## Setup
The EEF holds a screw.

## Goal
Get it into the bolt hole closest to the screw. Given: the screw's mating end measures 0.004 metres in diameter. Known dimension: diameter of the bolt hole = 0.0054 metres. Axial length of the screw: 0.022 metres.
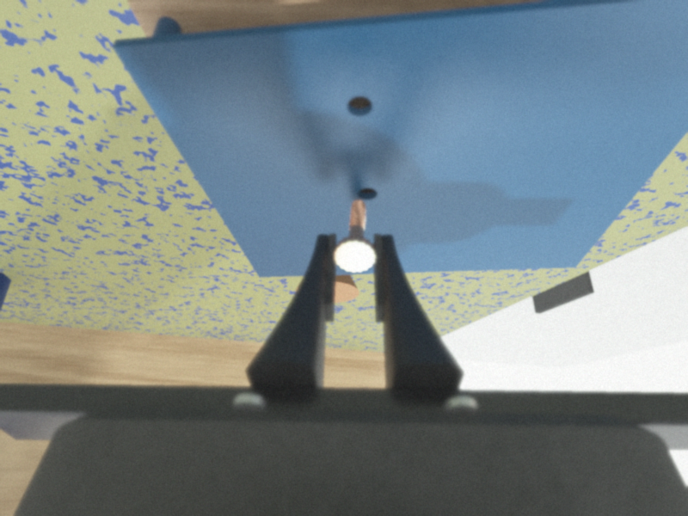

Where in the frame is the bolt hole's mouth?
(367, 194)
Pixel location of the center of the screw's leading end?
(358, 205)
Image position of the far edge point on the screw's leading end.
(358, 211)
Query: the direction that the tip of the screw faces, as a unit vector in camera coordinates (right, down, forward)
[0.07, -0.66, 0.74]
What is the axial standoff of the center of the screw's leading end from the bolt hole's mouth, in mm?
1.7 mm
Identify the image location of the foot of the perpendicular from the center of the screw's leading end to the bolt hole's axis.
(367, 199)
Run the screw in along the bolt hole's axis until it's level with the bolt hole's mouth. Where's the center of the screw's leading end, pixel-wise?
(358, 200)
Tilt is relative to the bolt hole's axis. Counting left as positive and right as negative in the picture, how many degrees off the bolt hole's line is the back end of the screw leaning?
2°
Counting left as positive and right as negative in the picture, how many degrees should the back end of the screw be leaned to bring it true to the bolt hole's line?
-2°
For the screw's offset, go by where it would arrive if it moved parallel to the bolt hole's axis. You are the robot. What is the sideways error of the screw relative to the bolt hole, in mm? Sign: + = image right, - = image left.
-2.5 mm
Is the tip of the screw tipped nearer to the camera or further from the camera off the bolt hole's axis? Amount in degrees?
further, 20°
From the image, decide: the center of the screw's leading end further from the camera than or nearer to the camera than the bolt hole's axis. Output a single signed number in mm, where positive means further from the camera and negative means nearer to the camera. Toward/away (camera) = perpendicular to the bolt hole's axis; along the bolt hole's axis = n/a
2.9
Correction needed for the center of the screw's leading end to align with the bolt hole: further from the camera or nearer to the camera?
nearer
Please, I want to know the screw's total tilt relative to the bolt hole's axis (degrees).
20°
